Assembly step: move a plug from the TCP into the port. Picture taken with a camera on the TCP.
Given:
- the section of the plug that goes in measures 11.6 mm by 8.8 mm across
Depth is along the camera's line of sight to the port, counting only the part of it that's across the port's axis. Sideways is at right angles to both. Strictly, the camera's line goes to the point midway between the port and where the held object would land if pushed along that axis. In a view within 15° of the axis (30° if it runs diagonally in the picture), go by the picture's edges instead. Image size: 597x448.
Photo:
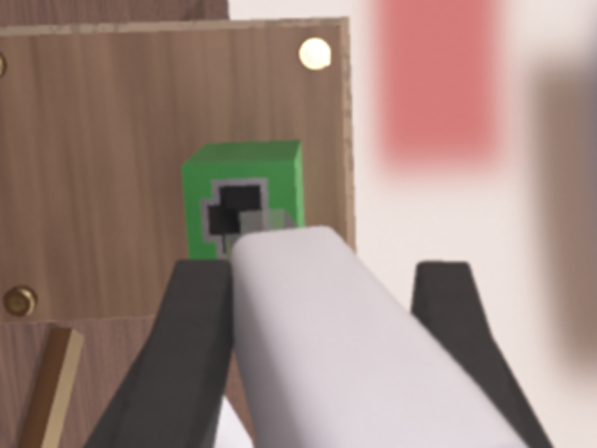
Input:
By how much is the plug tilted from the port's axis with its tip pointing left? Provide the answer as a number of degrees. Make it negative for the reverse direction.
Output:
+17
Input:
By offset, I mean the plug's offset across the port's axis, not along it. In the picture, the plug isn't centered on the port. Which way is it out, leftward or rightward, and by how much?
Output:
Rightward, 5 mm
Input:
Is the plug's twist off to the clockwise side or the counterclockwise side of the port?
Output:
clockwise
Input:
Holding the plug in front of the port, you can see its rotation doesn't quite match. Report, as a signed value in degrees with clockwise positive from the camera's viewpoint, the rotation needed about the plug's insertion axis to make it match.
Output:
-3 degrees
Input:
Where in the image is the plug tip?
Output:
x=262, y=246
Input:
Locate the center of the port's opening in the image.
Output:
x=241, y=219
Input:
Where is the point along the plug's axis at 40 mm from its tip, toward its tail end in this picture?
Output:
x=356, y=427
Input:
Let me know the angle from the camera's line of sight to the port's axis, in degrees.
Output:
21°
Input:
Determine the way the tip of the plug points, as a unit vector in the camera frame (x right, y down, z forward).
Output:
[-0.35, -0.16, 0.93]
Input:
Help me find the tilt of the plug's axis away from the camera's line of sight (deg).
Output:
25°
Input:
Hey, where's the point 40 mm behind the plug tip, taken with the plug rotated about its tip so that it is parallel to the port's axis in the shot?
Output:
x=199, y=445
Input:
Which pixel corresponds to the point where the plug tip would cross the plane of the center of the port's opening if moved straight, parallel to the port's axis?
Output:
x=270, y=219
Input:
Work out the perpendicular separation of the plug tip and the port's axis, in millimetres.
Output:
5 mm
